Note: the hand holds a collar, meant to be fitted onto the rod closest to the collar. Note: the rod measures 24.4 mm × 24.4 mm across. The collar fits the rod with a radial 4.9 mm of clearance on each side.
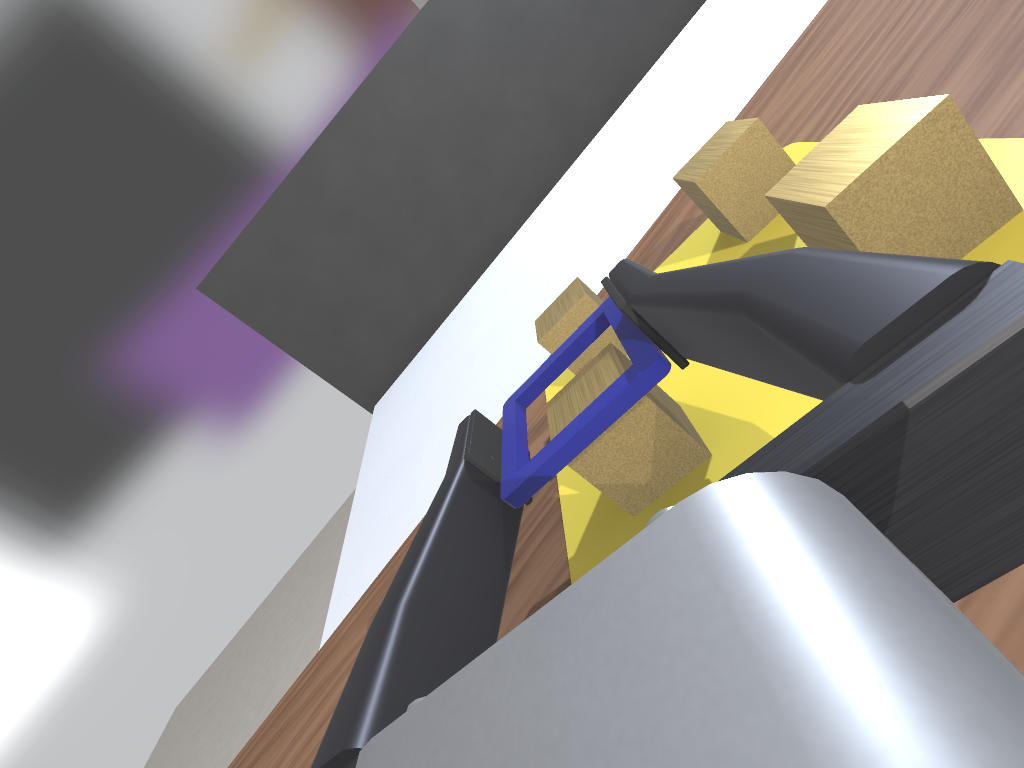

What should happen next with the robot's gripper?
It's lined up and straight, so slide it straight on.
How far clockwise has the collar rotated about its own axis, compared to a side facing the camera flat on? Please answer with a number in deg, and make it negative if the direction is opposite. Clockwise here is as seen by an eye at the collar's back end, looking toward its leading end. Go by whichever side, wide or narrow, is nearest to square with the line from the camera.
16
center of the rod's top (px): (583, 394)
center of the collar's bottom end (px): (575, 395)
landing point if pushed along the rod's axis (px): (582, 400)
